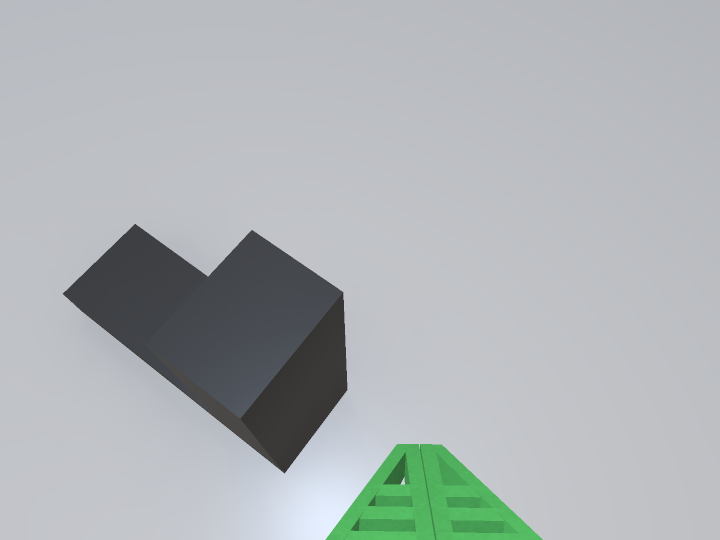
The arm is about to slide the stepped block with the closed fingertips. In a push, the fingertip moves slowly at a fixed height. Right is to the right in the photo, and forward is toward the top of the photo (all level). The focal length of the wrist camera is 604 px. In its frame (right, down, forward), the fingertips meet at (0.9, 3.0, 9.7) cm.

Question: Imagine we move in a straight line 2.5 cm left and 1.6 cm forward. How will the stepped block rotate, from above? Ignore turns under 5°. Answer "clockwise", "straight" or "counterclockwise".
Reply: straight

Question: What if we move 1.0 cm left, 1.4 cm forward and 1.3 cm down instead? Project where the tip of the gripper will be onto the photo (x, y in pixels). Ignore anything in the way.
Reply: (354, 389)

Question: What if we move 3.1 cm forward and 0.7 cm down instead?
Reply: (408, 294)

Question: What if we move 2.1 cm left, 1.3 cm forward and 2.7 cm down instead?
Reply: (306, 411)

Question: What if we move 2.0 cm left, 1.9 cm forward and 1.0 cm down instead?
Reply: (301, 357)

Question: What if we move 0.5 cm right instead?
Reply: (450, 455)

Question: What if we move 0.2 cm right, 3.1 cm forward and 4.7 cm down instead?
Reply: (403, 358)

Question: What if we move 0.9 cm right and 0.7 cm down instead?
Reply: (469, 461)
